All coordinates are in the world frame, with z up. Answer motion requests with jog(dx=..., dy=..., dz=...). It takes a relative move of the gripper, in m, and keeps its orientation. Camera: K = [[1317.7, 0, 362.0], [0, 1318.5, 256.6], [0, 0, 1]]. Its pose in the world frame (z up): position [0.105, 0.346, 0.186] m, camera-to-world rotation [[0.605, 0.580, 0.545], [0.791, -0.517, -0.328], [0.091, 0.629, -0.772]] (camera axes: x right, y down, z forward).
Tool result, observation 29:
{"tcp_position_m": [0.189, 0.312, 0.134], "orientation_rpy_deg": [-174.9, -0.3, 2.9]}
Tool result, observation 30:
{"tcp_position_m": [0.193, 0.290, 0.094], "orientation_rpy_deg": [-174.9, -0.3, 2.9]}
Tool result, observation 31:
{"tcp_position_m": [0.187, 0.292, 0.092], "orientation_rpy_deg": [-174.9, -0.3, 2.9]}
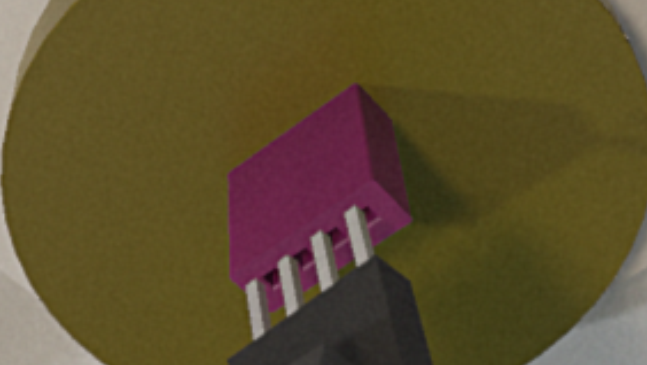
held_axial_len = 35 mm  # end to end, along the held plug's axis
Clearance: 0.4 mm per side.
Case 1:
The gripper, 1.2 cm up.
jog(dx=0.000, dy=0.000, dz=0.012)
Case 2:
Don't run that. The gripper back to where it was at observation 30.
jog(dx=0.006, dy=-0.002, dz=0.002)
